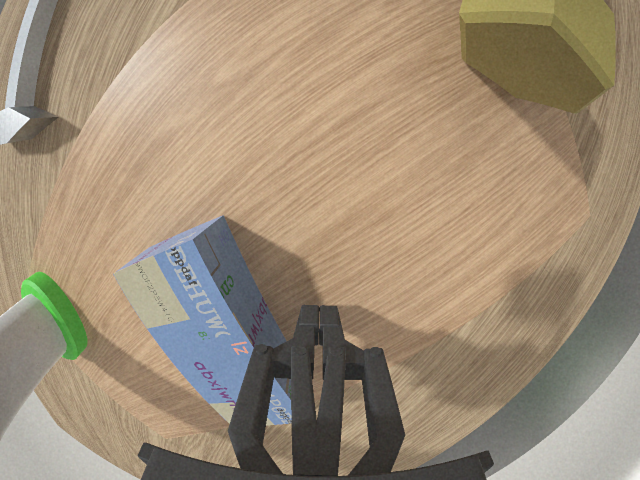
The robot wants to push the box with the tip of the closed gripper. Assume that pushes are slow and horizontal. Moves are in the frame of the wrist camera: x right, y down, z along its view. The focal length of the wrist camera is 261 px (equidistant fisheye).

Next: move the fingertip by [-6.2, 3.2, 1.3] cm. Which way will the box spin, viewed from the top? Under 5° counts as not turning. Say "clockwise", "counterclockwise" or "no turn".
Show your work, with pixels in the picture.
The push goes from [319, 315] to [217, 354].
In the picture, it goes mostly left.
The center of mass is at [223, 342]. Projected to the push's height, it's at [226, 335].
The push's line passes below the center of mass.
Pushing left, below the center of mass, turns it clockwise.
Answer: clockwise
